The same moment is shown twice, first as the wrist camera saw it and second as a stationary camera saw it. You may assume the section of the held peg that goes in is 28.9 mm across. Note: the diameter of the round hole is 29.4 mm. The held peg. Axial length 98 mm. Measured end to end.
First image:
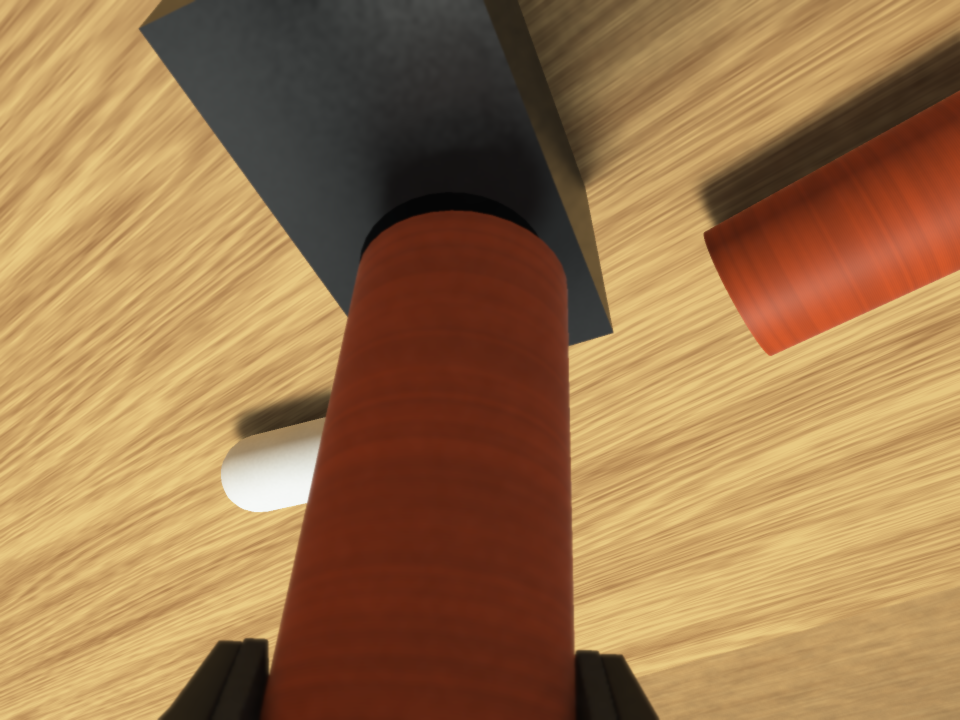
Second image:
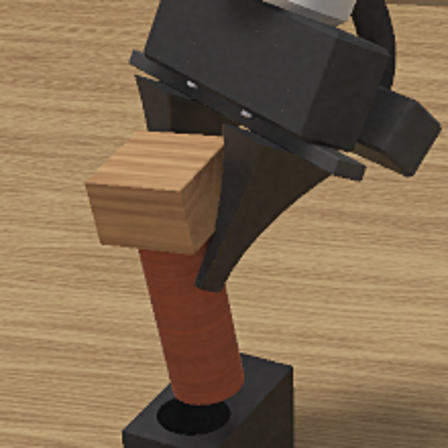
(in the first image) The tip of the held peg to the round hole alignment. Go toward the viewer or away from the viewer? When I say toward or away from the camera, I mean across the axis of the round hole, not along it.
away

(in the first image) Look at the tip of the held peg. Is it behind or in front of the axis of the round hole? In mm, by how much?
in front, 6.9 mm

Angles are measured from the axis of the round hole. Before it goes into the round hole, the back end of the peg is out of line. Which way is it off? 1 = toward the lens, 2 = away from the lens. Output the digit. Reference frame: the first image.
2

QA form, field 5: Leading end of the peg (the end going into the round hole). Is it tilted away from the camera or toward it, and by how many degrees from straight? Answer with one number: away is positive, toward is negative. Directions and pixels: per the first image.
-7.6°

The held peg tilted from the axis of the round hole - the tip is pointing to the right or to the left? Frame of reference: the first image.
right

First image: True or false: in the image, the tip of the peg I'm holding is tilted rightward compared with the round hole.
True
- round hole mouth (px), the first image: (453, 273)
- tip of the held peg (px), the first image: (462, 291)
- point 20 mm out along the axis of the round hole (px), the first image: (450, 364)
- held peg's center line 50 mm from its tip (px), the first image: (425, 669)
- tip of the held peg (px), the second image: (208, 382)
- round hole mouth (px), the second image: (193, 414)
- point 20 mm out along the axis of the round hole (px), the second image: (191, 371)
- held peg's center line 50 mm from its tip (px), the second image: (183, 274)
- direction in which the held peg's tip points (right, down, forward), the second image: [0.16, 0.77, 0.62]
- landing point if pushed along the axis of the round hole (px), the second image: (209, 409)
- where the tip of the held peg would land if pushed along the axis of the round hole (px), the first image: (463, 237)

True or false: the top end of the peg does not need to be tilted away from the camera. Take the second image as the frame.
False

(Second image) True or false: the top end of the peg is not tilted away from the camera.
True
